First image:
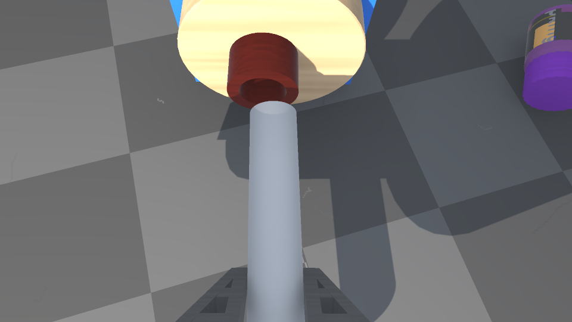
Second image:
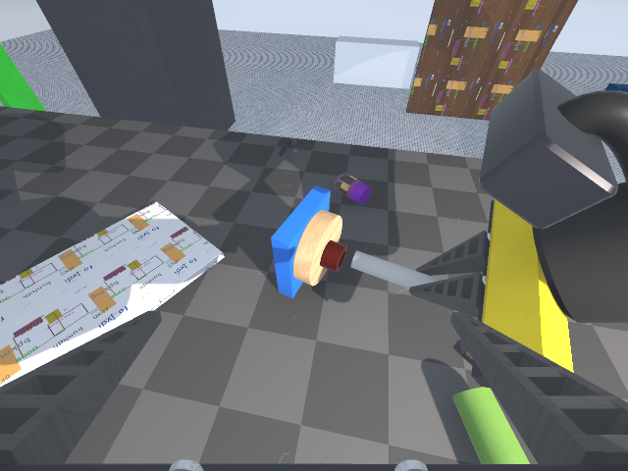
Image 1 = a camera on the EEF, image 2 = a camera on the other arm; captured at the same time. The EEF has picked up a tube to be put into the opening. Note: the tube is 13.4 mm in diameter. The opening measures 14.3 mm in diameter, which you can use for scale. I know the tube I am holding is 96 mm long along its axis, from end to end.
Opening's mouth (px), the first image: (262, 92)
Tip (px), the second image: (354, 259)
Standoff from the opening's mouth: 8.5 mm
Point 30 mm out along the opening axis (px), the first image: (259, 186)
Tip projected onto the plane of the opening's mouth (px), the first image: (273, 89)
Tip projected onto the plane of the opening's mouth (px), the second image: (343, 255)
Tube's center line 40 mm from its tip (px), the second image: (407, 278)
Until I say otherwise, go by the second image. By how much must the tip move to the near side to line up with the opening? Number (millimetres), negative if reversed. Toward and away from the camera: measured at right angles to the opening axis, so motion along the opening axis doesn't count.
0.7
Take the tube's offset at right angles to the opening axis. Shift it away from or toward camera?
Toward
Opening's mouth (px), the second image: (341, 259)
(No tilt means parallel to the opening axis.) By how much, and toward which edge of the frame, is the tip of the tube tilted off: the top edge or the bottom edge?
2° toward the bottom edge
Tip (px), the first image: (273, 113)
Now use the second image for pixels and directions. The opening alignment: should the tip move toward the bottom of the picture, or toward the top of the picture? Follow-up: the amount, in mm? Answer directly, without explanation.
Down, 3.6 mm
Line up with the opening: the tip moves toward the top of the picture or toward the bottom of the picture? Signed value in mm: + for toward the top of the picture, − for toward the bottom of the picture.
-3.6
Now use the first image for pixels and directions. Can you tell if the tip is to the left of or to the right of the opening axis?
Right
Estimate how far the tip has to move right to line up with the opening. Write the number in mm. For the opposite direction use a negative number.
-3.2
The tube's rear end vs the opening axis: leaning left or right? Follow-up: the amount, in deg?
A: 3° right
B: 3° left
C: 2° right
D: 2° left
C
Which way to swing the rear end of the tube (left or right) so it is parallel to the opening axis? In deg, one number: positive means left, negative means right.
2
